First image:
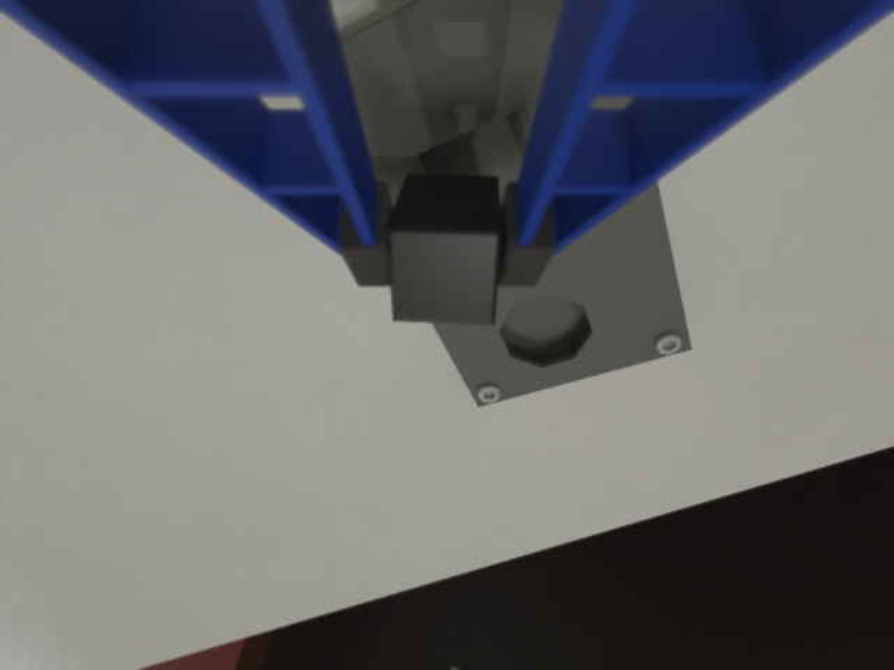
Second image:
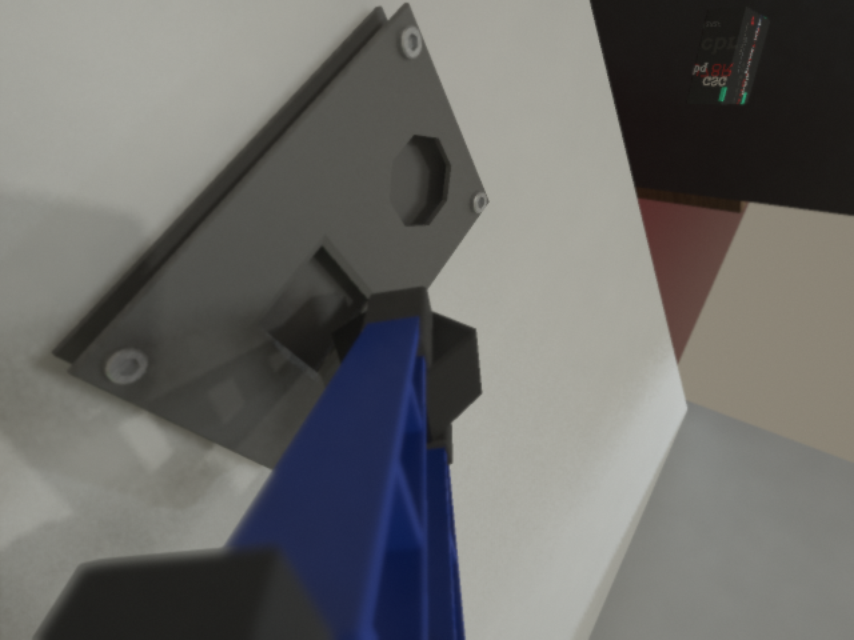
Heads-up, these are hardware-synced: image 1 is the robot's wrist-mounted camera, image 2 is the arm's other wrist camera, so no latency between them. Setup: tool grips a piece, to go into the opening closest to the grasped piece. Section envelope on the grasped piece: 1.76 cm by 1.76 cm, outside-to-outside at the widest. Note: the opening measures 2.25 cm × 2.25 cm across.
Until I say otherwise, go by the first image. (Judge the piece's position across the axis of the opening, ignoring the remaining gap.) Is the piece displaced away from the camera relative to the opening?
Yes
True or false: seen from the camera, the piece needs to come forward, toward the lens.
True
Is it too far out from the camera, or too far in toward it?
Too far out from the camera, 3 mm.
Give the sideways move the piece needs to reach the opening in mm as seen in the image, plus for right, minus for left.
+6 mm
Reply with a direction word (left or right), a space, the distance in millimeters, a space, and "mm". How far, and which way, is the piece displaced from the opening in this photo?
left 6 mm
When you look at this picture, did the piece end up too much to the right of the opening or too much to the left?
left
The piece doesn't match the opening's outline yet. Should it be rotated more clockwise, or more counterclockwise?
It should be rotated more counterclockwise.
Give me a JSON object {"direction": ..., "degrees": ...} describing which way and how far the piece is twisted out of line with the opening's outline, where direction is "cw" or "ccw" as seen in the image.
{"direction": "cw", "degrees": 24}
